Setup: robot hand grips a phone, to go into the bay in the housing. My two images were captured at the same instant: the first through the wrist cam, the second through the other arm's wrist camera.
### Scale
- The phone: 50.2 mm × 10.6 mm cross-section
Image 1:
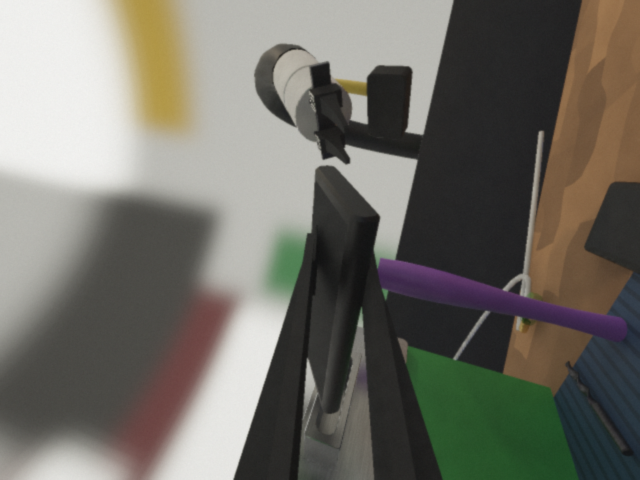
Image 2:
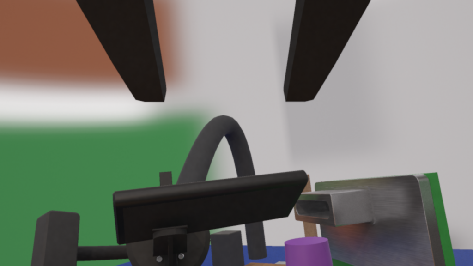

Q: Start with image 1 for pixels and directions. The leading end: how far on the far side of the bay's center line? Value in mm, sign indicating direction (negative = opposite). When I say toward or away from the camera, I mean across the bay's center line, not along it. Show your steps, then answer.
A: Image 1: leading end at [320, 373], bay at [336, 389]
Image 2: leading end at [295, 194], bay at [310, 208]
Let g be the gap along the axis, d the offset away from image 1's camera, and s the offset to the right in image 1
s ≈ -10.9 mm
In image 1 it looks 7.1 mm out along the axis: 0.44 g + 0.89 d + 0.05 s = 7.1
In image 2 it looks 8.8 mm out along the axis: 0.89 g - 0.45 d - 0.04 s = 8.8
Solving: g = 11.0 mm, d = 3.2 mm
Answer: 3.2

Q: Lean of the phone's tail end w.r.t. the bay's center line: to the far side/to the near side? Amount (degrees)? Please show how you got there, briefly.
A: If it were straight, the phone would be seen about 29° from end-on
It's seen about 32° from end-on
Its tail end leans 32 - 29 = 3° to the far side, so its leading end points to the near side
Answer: Far side, 3°

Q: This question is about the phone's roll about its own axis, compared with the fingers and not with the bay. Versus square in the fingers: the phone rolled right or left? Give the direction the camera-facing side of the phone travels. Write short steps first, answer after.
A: Across its leading end, its midline runs from [314, 374] to [326, 371]
Square in the fingers, that would run from [313, 372] to [326, 373]
So it's rolled about 19° right
Answer: Right

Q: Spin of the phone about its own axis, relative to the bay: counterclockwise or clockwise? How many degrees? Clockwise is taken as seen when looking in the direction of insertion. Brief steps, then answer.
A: Across its leading end, its midline runs from [314, 374] to [326, 371]
Matched to the bay, that would run from [314, 371] to [326, 375]
So it's rolled about 34° counterclockwise
Answer: Counterclockwise, 34°

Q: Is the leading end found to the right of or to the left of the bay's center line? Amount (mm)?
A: Left, 10.9 mm

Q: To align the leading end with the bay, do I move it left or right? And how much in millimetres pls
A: Right, 10.9 mm
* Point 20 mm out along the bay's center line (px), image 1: [338, 372]
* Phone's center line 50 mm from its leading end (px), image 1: [327, 318]
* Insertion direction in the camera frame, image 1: [-0.04, 0.80, 0.60]
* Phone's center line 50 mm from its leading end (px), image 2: [231, 203]
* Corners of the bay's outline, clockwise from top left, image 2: [295, 200], [327, 201], [330, 218], [296, 214]
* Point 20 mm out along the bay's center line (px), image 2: [285, 211]
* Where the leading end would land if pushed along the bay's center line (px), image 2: [309, 193]
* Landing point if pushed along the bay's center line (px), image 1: [319, 382]
